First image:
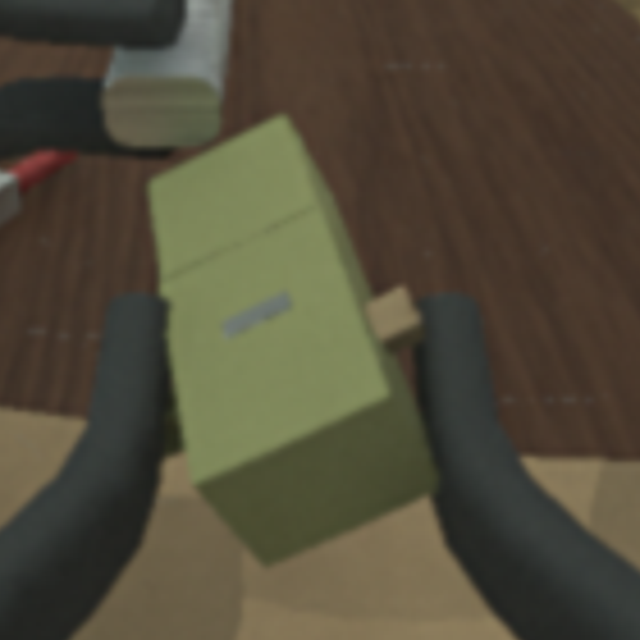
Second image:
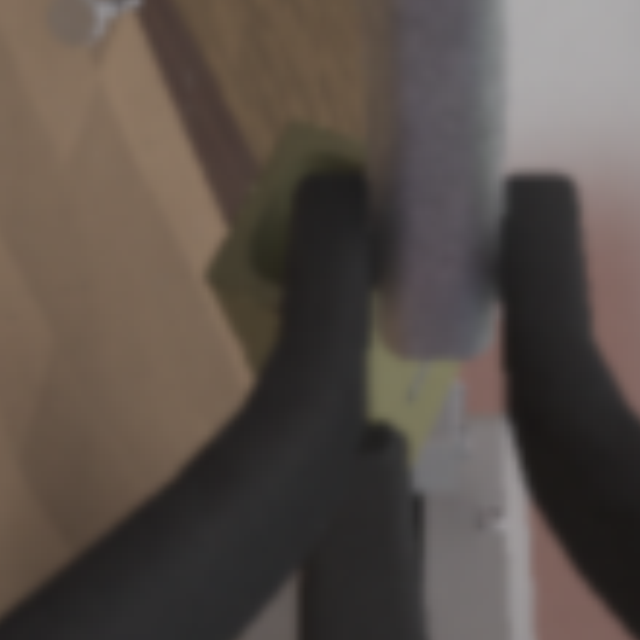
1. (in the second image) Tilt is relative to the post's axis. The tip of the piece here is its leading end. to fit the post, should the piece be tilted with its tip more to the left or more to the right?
right

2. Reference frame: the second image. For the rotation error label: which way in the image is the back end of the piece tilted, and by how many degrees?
Right, 5.3°

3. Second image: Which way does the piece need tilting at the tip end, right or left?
Right

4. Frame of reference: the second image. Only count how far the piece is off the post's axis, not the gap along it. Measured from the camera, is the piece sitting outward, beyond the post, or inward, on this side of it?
Outward

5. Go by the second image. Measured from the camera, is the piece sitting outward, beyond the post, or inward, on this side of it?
Outward

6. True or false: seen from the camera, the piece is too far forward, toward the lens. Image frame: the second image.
False

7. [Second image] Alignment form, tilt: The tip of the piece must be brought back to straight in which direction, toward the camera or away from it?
The tip must be brought back 10.3° away from the camera.

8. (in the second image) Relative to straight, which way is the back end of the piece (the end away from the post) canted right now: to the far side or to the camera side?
Far side

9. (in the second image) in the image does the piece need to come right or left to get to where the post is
right

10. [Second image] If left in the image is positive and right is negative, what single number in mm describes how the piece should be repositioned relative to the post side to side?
-10.1 mm
